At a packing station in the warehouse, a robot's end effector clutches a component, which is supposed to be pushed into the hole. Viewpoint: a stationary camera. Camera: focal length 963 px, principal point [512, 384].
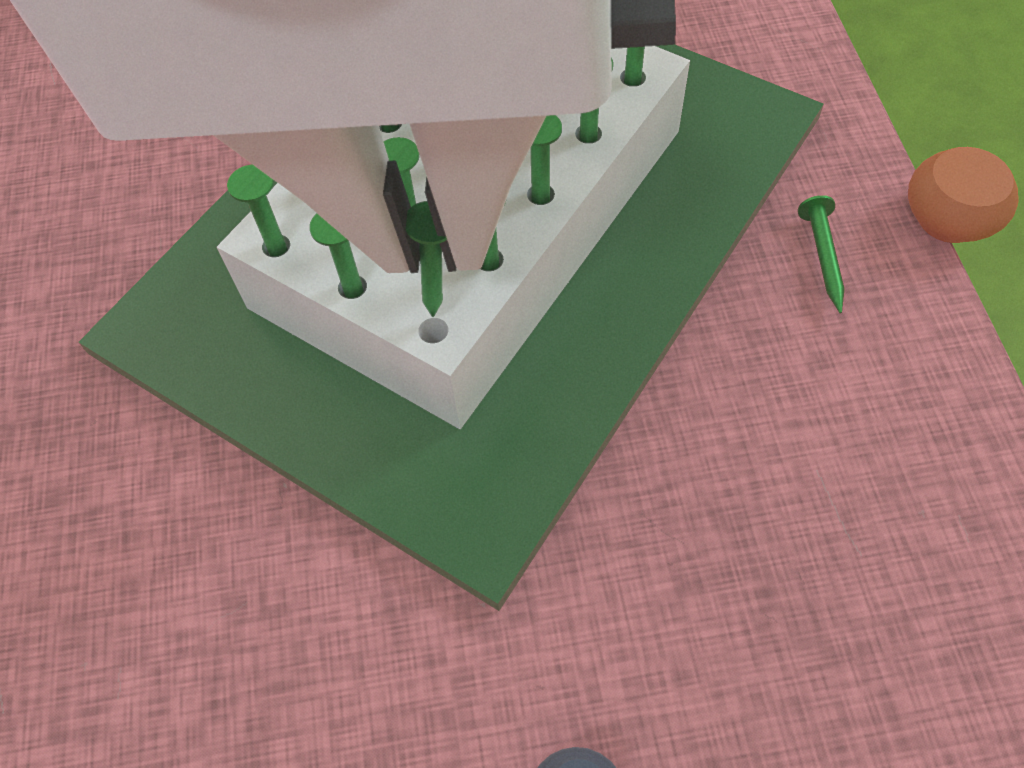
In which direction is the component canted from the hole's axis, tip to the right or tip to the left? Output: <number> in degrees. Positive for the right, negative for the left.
-5
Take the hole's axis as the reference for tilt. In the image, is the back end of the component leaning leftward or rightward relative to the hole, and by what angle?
Rightward, 5°
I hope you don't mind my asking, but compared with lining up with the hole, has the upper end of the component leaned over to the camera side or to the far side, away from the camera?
Camera side
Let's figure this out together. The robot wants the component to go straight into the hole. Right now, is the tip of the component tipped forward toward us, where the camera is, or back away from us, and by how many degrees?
Back away from us, 2 degrees.
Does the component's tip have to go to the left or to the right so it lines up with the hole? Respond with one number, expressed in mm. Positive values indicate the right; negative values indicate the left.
-1
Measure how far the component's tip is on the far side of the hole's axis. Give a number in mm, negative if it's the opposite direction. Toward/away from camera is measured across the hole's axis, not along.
3
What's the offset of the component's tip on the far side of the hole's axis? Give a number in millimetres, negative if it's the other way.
3
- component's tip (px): [432, 316]
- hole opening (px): [433, 330]
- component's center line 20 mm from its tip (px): [431, 274]
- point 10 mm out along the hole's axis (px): [429, 310]
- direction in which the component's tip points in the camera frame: [-0.06, 0.47, 0.88]
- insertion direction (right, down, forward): [0.04, 0.49, 0.87]
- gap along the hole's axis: 2 mm
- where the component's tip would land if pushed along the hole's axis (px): [433, 319]
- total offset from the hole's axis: 3 mm
